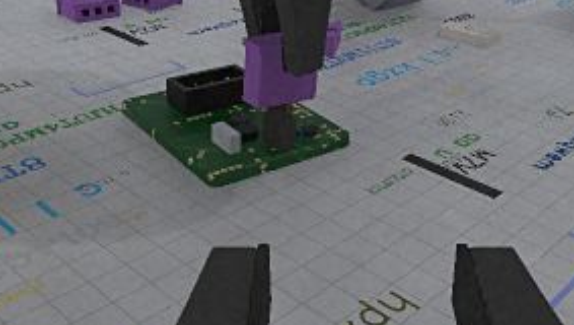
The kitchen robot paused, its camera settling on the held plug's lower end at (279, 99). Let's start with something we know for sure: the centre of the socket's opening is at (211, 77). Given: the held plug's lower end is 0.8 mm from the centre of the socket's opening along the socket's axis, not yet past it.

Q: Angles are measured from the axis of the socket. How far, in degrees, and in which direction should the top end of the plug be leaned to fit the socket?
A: 3° to the left

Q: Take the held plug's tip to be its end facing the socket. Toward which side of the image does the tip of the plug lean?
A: Left

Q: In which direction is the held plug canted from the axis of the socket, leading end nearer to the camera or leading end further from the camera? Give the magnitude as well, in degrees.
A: nearer, 2 degrees

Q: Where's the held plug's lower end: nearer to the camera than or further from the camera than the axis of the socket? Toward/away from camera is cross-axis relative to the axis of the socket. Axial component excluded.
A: nearer

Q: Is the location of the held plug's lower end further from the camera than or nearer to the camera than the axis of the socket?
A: nearer

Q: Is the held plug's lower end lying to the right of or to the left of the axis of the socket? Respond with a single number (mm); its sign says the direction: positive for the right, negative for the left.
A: 20.7

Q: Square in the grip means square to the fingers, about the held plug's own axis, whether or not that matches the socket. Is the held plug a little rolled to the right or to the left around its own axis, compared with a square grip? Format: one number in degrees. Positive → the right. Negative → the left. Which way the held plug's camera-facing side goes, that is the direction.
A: 0

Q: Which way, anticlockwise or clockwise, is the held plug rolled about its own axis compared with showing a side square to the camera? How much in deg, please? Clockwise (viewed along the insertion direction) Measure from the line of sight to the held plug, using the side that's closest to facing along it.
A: anticlockwise, 36 degrees

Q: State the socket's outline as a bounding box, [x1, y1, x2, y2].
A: [174, 66, 247, 88]

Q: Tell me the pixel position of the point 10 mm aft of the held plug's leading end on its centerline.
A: (281, 67)

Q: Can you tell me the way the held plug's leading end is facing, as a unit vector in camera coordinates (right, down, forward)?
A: [-0.09, 0.94, 0.34]

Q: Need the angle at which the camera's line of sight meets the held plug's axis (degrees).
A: 69 degrees

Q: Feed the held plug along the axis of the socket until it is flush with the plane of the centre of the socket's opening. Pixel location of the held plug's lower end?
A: (279, 101)

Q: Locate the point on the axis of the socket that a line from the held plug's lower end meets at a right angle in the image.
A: (211, 74)
